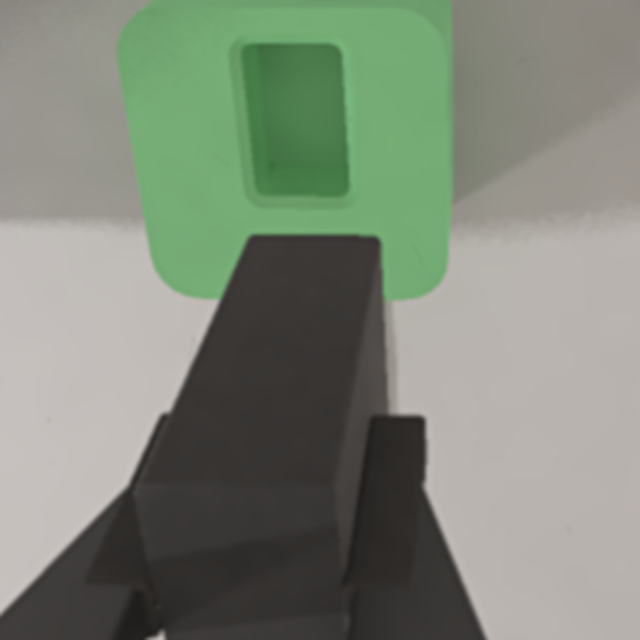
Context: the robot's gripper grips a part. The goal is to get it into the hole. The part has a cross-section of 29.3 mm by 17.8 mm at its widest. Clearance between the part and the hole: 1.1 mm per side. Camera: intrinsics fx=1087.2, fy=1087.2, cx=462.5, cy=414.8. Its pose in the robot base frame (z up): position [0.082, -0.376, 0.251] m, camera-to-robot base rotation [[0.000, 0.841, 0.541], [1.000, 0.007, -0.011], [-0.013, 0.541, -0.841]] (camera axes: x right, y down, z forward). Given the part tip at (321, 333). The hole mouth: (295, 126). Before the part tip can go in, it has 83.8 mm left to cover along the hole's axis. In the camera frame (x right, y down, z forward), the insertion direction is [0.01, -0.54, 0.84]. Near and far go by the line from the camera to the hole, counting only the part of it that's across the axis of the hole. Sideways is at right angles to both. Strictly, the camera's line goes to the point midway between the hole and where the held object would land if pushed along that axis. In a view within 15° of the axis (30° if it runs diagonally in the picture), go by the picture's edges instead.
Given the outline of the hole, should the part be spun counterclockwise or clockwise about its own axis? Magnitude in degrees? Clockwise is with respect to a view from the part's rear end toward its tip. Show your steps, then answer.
Across its tip, its midline runs from (256, 332) to (385, 333)
Matched to the hole, that would run from (256, 332) to (385, 333)
So it's rolled about 0°
So: 0°
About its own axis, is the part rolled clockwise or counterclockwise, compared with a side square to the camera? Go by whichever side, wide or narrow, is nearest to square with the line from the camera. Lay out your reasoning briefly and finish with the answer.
Across its tip, its midline runs from (256, 332) to (385, 333)
Square to the camera, that would run from (257, 316) to (383, 349)
So it's rolled about 17° counterclockwise
So: Counterclockwise
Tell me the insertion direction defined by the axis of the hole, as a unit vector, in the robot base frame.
[0.00, 0.00, -1.00]
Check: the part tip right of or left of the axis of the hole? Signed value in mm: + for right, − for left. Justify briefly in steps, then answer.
Tip at (321, 333), hole at (295, 126)
Gap along the axis ≈ 83.8 mm
Pushed straight in, it lands at (371, 135)
Its miss has a component of 74.8 px right
Scale that way ≈ 5.06 px/mm
Offset = 74.8 / 5.06 = 14.8 mm
So: 14.8
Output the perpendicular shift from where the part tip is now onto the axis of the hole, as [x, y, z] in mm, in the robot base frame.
[-1.8, -15.2, 0.0]
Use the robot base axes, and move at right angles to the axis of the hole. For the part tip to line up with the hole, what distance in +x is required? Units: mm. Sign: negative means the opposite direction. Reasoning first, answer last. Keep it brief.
Move right ≈ -14.8 mm, along [0.38, 0.93, 0.00]
Move away from the camera ≈ 4.1 mm, along [0.93, -0.38, 0.00]
x: -14.8 × 0.38 + 4.1 × 0.93 = -1.8 mm
So: -1.8
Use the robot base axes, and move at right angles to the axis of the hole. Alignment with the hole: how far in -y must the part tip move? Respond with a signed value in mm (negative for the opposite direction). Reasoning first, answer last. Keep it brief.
Move right ≈ -14.8 mm, along [0.38, 0.93, 0.00]
Move away from the camera ≈ 4.1 mm, along [0.93, -0.38, 0.00]
y: -14.8 × 0.93 + 4.1 × -0.38 = -15.3 mm
So: 15.3
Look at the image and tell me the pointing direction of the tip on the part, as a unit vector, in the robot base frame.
[0.00, 0.00, -1.00]
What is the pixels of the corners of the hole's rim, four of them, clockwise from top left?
(237, 45), (340, 46), (349, 200), (254, 200)
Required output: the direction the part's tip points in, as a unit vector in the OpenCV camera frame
[0.01, -0.54, 0.84]
